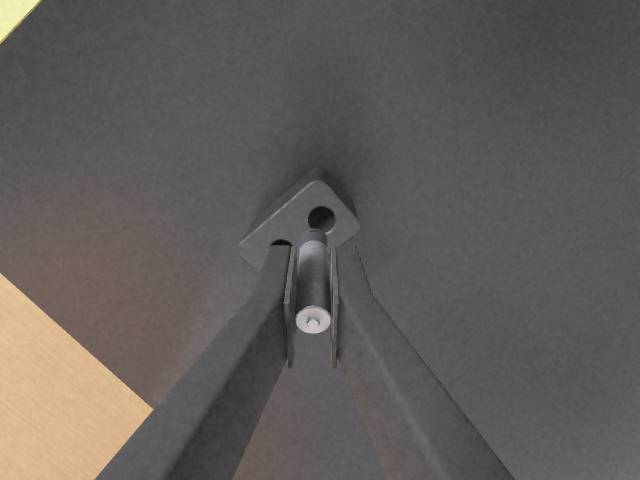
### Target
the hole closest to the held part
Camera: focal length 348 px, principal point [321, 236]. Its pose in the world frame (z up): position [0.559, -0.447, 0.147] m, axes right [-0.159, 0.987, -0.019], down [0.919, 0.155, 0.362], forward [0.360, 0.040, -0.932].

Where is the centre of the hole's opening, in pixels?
[321, 220]
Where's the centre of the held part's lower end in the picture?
[313, 239]
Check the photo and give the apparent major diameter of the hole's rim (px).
28 px
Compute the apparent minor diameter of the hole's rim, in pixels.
26 px
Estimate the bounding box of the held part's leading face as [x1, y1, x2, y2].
[300, 228, 326, 250]
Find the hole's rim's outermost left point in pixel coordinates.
[307, 219]
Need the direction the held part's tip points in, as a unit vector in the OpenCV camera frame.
[-0.01, -0.51, 0.86]
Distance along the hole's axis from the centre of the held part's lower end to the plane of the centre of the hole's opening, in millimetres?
31.0 mm
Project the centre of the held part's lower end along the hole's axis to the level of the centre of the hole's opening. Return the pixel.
[316, 215]
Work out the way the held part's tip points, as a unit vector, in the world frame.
[-0.15, -0.06, -0.99]
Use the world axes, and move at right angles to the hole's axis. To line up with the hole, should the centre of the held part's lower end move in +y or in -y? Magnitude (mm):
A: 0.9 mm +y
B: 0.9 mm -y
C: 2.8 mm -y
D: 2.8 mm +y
D
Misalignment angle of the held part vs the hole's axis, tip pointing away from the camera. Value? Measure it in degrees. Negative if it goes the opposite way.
-9.0
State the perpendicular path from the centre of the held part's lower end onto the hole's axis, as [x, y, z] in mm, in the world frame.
[2.2, 2.8, 0.0]
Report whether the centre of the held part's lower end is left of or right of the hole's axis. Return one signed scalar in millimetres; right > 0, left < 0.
-2.7
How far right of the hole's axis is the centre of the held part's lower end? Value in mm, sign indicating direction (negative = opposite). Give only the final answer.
-2.7
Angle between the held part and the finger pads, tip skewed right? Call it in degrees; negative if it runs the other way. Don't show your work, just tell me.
-0.8
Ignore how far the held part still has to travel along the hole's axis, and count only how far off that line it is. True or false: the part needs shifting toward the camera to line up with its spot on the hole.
False
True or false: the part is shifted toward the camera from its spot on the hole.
True
